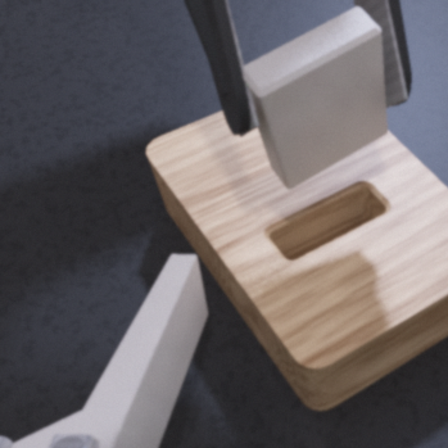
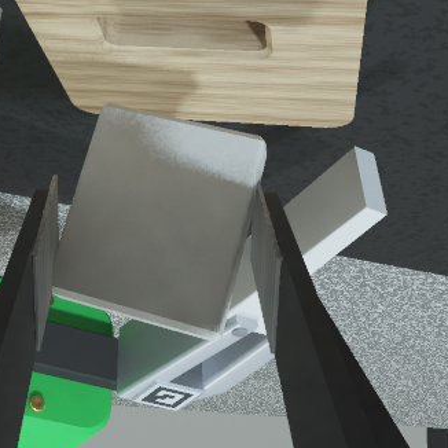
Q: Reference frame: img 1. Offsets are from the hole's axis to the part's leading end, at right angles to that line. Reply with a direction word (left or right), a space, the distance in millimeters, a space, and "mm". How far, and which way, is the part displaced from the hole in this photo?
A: right 1.4 mm
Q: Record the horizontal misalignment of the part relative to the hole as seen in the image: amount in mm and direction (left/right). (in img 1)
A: 1.4 mm right
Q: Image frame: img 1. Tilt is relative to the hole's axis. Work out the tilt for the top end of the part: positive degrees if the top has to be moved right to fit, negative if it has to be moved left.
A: +5°
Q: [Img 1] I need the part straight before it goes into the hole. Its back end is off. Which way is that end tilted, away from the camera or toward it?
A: Toward the camera.
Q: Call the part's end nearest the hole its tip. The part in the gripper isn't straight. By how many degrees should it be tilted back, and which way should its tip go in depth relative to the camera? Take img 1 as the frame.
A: 9°, tip toward the camera
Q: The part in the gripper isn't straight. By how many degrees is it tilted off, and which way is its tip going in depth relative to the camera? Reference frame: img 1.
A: 9°, tip away from the camera
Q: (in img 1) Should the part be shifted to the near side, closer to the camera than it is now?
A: Yes
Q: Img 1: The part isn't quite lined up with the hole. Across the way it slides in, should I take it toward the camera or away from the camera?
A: toward
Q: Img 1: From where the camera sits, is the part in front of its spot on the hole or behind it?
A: behind
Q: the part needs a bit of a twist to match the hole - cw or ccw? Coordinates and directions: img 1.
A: ccw
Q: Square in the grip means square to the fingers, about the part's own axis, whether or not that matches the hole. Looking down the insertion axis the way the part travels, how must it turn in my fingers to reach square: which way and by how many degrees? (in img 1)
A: Clockwise, 10 degrees
